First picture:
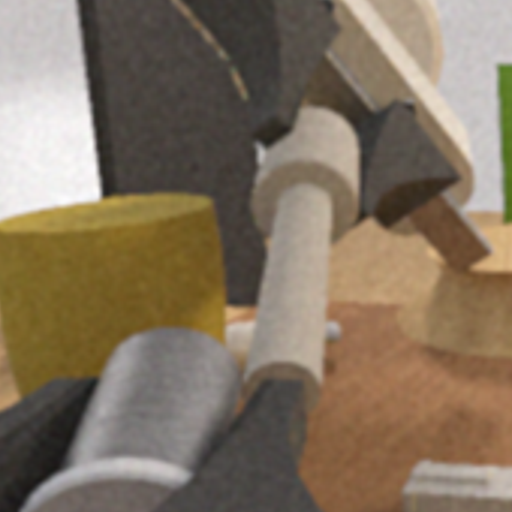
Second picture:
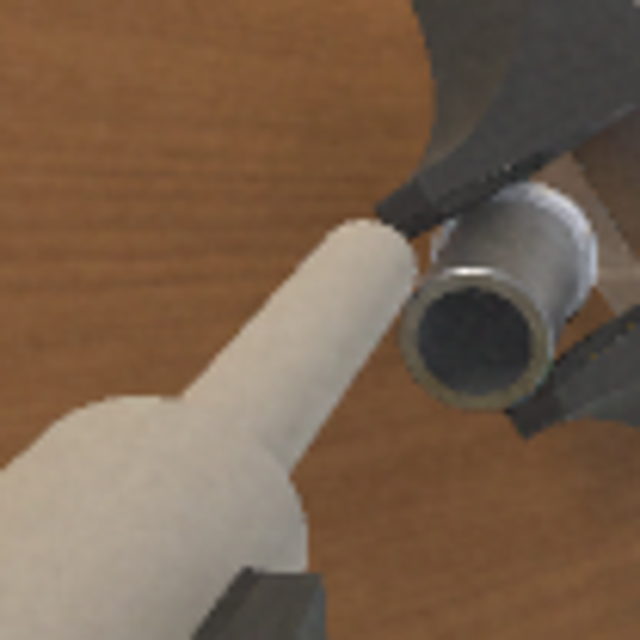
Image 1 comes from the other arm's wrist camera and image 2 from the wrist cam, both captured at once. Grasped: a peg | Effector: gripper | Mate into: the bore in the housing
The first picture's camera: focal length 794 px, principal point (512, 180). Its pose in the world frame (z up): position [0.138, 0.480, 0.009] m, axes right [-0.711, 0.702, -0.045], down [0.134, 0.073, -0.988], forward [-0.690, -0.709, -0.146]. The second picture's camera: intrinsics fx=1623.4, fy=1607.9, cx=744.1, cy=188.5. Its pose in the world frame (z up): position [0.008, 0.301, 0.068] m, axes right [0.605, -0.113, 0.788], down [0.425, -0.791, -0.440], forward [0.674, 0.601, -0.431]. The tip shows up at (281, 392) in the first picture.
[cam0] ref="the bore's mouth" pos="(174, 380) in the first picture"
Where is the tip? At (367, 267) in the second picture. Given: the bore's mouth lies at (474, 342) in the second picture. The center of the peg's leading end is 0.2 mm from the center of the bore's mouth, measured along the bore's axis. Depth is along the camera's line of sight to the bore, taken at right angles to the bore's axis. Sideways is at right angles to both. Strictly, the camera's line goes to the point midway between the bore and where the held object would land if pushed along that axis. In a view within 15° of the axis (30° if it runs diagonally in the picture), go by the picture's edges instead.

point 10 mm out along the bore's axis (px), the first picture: (189, 332)
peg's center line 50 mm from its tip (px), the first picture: (304, 214)
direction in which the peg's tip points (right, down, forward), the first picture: [0.18, 0.40, -0.90]
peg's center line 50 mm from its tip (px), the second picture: (178, 508)
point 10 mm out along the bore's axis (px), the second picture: (454, 383)
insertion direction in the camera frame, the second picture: [0.03, -0.29, 0.96]
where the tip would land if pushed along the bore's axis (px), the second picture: (367, 266)
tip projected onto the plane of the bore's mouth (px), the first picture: (281, 393)
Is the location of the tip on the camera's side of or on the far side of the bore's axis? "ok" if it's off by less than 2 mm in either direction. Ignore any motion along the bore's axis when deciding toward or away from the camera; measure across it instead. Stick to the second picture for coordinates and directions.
ok
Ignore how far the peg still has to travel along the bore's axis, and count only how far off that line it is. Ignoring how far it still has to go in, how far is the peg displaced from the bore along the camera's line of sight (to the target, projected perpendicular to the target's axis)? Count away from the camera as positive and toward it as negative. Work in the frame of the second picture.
-1.3 mm
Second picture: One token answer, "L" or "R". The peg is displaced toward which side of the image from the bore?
L
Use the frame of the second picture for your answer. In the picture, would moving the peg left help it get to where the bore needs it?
No
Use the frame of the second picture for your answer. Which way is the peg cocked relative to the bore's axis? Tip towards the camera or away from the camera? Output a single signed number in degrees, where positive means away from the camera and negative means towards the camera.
1
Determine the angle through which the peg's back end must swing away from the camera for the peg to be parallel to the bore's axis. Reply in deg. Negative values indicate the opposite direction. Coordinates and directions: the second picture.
1
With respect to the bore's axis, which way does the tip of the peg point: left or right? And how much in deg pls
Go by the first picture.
left, 1°
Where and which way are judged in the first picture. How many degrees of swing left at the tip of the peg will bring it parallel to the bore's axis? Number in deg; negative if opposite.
-1
